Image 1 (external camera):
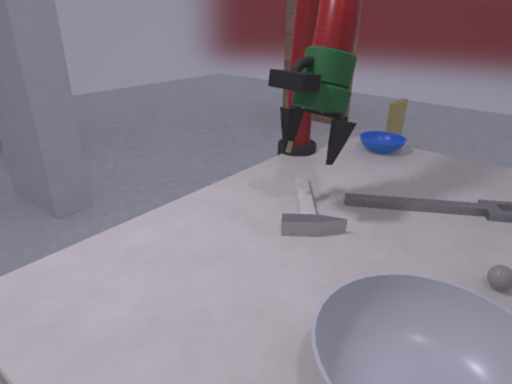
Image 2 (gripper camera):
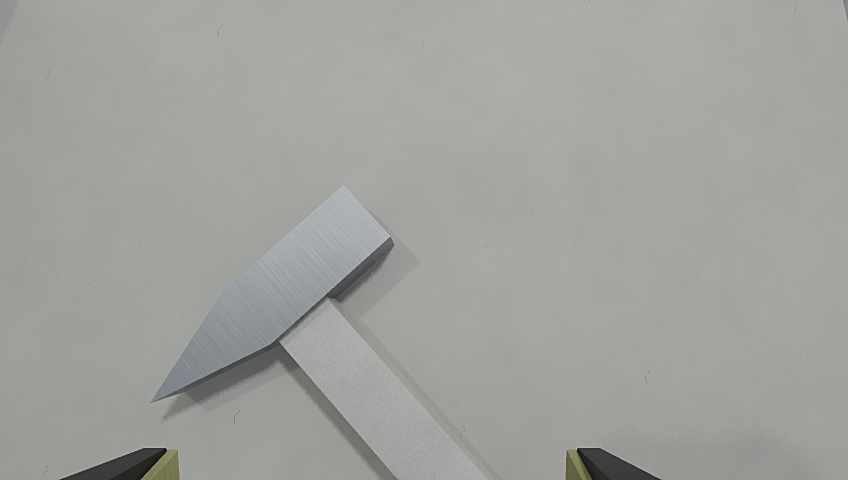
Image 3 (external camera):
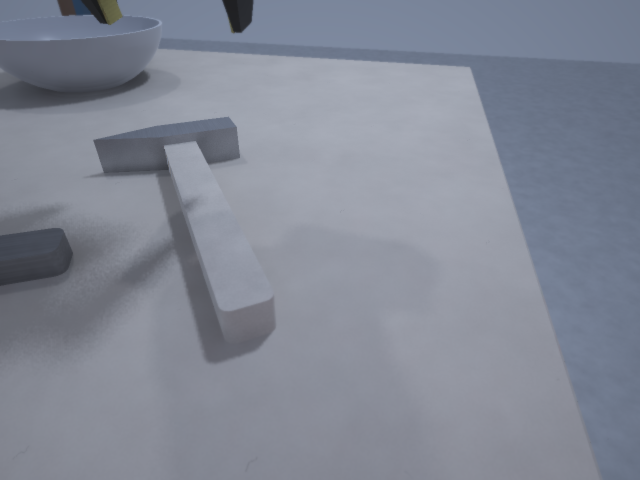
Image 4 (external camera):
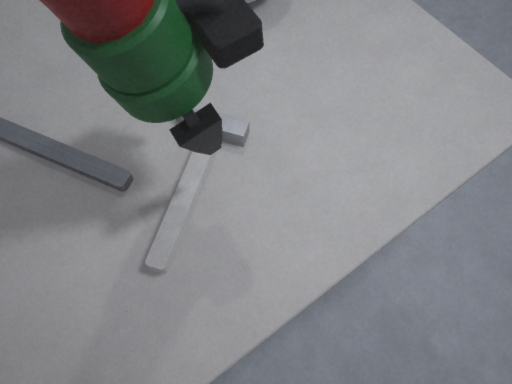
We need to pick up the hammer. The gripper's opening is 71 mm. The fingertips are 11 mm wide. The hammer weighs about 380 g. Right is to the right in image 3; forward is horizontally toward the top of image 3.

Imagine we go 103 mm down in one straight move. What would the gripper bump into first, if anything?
The table
